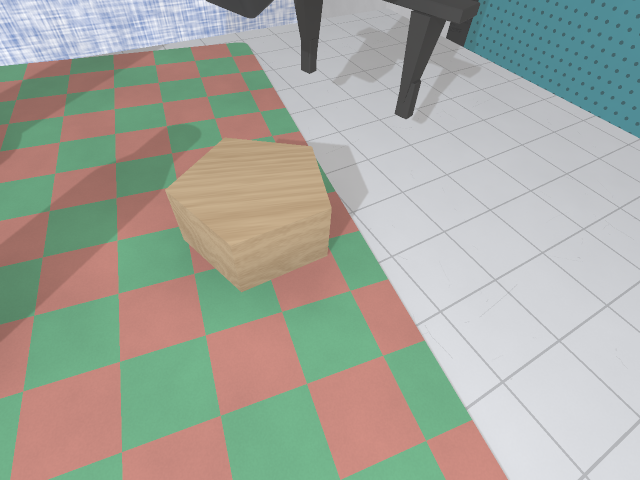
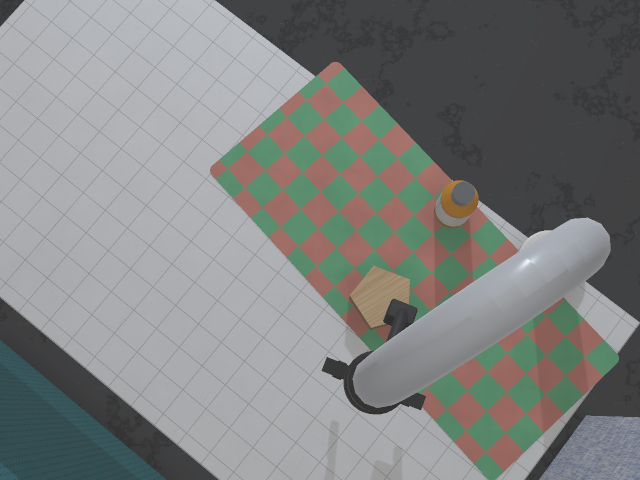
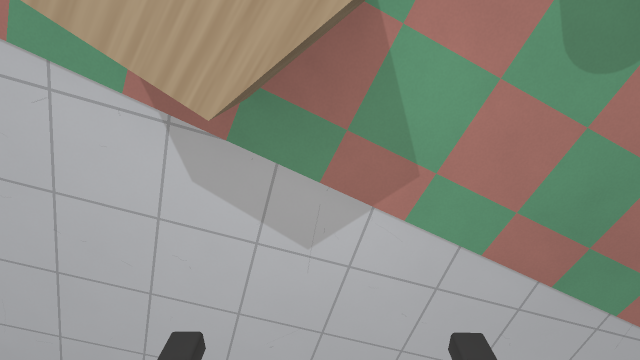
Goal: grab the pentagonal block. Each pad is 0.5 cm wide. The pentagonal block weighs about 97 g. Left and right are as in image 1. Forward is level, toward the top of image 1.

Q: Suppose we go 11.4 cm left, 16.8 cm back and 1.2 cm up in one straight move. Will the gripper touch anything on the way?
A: No
